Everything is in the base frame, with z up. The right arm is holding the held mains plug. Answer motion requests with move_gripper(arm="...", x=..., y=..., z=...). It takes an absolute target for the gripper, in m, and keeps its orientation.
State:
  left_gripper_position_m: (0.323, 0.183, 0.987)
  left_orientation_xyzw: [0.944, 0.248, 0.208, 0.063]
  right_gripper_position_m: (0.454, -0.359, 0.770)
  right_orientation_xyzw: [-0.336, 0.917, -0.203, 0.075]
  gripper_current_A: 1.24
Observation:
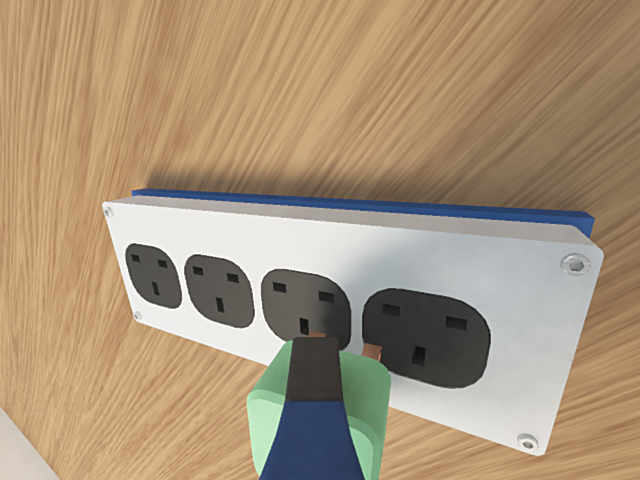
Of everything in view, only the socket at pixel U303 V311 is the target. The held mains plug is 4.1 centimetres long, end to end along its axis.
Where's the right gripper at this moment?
(0.454, -0.359, 0.770)
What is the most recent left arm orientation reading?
[0.944, 0.248, 0.208, 0.063]
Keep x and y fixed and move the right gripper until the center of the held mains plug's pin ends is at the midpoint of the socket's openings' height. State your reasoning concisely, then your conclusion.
Now at (0.454, -0.359, 0.770)
Move by (0.000, 0.000, -0.004)
x: 0.454 + 0.000 = 0.454
y: -0.359 + 0.000 = -0.359
z: 0.770 - 0.004 = 0.766
=> move_gripper(arm="right", x=0.454, y=-0.359, z=0.766)
